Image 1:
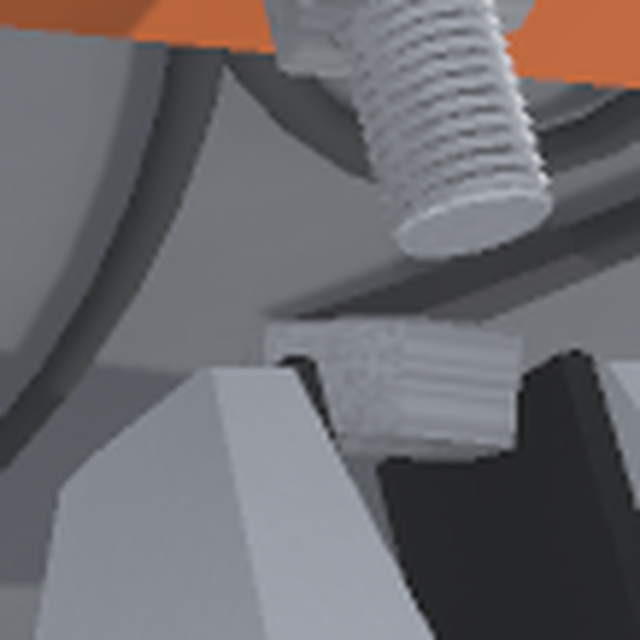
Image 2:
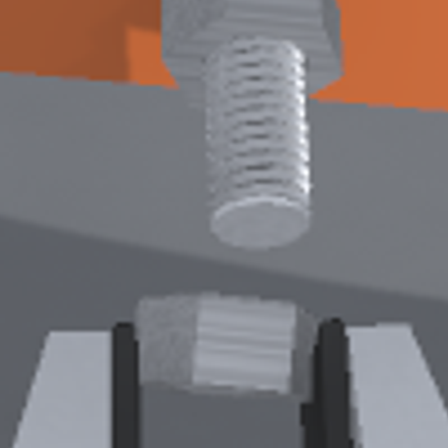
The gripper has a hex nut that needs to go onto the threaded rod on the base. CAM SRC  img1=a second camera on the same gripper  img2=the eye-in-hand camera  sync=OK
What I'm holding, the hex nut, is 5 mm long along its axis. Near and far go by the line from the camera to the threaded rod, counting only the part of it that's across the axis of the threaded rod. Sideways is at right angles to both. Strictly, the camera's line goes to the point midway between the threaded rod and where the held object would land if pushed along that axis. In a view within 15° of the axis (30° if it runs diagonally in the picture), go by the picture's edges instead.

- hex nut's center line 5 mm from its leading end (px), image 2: (222, 389)
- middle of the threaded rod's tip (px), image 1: (472, 227)
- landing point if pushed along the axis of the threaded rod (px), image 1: (362, 283)
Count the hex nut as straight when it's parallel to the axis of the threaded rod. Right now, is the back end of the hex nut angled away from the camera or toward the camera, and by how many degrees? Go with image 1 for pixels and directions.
Away from the camera, 11.2 degrees
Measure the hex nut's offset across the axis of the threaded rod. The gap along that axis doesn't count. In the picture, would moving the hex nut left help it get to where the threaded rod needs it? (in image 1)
No
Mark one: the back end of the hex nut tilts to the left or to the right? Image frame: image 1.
left
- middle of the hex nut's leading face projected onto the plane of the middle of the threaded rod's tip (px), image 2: (228, 268)
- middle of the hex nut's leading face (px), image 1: (375, 333)
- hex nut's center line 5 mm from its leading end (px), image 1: (367, 444)
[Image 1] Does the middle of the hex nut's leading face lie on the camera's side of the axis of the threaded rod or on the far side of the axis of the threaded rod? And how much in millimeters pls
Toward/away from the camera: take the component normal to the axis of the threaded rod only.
3.2 mm to the far side
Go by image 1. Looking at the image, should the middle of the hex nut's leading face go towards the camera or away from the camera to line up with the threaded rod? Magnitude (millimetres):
3.2 mm towards
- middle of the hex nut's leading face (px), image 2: (230, 306)
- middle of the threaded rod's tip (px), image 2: (260, 226)
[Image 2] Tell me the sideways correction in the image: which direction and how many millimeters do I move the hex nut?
Right, 2.0 mm
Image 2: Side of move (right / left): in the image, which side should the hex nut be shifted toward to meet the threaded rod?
Right
